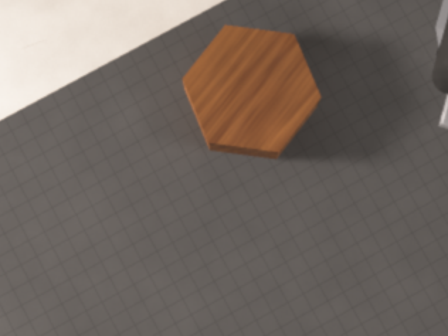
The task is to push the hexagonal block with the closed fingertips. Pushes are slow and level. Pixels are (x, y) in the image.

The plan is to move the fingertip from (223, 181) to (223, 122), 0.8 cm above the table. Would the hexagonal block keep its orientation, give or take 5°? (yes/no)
no
